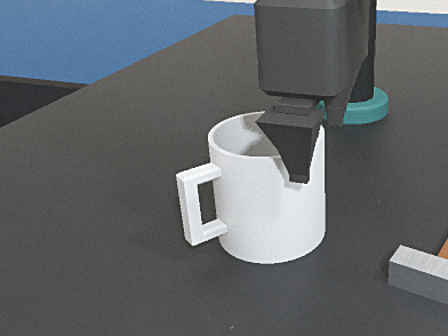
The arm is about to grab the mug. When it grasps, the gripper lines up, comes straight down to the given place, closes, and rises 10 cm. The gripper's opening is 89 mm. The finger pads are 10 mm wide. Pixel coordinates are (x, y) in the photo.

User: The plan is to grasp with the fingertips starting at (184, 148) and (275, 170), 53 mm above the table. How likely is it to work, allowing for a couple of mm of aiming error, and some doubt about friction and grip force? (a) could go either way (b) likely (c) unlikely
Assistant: b
